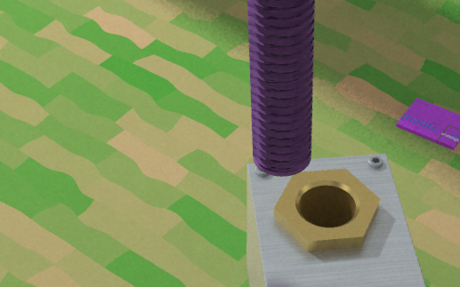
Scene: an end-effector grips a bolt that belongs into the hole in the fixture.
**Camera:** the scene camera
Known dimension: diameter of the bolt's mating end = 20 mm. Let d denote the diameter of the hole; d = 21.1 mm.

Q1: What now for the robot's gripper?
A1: Tilt the bolt's rear end 2.1° right, pivoting on its lower end. Move the bolt 16.9 mm right and 12.1 mm away from the camera. Then push it straight in.

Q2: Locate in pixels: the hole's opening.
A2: (327, 203)

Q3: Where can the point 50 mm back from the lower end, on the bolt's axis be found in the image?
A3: (281, 32)

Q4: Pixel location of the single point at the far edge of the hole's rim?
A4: (328, 183)

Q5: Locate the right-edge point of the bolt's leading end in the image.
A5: (309, 159)

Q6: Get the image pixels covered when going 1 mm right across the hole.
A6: 2.7

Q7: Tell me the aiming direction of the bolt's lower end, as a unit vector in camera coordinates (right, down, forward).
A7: [-0.01, 0.72, 0.69]

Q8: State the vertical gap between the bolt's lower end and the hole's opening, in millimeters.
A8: 33.7 mm

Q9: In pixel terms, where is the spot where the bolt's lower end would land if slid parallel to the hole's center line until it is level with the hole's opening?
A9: (279, 225)

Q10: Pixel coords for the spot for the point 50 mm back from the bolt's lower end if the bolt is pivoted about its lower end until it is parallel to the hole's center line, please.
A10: (287, 36)
